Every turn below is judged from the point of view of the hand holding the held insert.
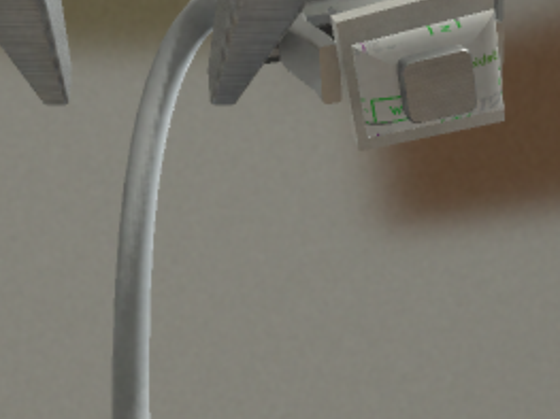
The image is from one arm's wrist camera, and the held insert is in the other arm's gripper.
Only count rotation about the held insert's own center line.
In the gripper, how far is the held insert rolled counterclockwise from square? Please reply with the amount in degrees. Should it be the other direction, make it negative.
-7
